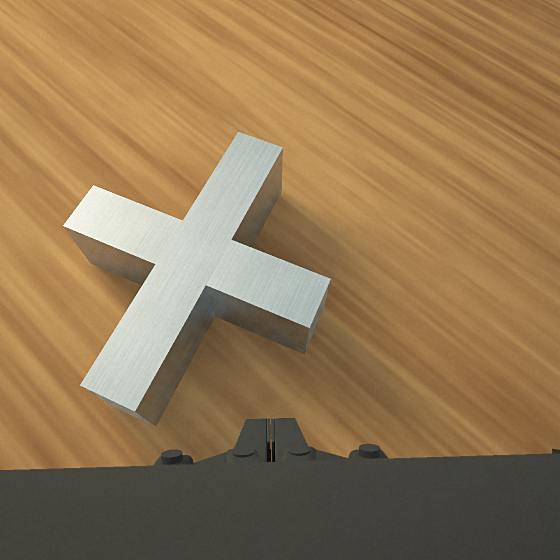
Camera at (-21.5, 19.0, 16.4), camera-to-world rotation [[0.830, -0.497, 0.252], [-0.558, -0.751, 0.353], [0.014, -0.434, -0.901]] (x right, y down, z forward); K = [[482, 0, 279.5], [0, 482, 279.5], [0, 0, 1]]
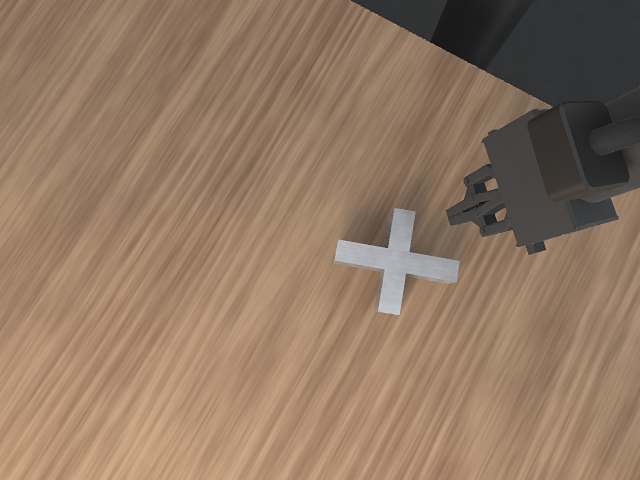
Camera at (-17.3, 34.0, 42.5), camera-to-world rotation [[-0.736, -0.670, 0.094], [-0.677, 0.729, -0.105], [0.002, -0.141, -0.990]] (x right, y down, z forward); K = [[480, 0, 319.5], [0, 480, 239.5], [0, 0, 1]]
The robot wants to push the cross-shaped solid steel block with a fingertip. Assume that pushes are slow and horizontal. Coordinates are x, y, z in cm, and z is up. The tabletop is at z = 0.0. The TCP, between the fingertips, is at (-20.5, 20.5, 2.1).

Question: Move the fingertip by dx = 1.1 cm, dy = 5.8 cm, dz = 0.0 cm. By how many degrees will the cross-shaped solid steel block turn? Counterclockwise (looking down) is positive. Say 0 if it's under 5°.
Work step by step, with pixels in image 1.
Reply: The push goes from (270, 441) to (201, 270).
In image 1, it goes mostly up.
The center of mass is at (199, 270). Projected to the push's height, it's at (196, 260).
The push's line passes through the center of mass.
Pushing up, through the center of mass, slides it with almost no turn.
Answer: 0

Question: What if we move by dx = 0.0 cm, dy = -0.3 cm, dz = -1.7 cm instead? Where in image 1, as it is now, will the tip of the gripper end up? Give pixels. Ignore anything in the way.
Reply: (276, 456)

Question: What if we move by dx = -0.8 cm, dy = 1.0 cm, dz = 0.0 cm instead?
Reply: (228, 424)

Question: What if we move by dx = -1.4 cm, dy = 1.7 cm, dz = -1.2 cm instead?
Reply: (204, 426)

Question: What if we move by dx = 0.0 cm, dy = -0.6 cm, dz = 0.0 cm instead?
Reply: (283, 460)

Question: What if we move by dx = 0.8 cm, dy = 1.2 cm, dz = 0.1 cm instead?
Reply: (270, 391)

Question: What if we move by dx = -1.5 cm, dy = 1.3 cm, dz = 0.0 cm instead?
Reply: (201, 431)
